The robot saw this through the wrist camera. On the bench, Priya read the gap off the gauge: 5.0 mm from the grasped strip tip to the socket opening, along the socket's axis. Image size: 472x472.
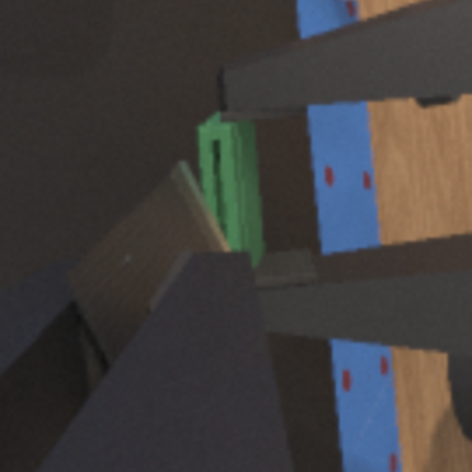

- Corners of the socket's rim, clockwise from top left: (210, 141), (217, 140), (229, 278), (222, 278)
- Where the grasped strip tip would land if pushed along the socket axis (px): (221, 216)
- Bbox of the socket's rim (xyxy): [210, 140, 229, 278]
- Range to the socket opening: 17.3 cm
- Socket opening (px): (220, 210)
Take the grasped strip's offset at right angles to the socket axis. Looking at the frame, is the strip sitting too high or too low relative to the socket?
Too low
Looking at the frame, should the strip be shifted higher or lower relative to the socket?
Higher
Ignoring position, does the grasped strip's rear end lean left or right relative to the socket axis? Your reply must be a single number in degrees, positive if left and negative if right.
-2.1
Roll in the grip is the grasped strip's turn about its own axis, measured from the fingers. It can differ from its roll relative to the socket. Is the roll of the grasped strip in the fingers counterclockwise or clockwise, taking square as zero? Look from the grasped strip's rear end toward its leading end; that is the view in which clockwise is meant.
Counterclockwise
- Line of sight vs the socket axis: 19.1°
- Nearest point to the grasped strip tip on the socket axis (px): (214, 217)
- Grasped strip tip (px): (215, 224)
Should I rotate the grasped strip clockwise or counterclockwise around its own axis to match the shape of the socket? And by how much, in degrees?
Clockwise, 21.9°
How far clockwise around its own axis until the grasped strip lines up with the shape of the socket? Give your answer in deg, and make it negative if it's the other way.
21.9
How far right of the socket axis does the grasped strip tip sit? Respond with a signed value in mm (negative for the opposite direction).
0
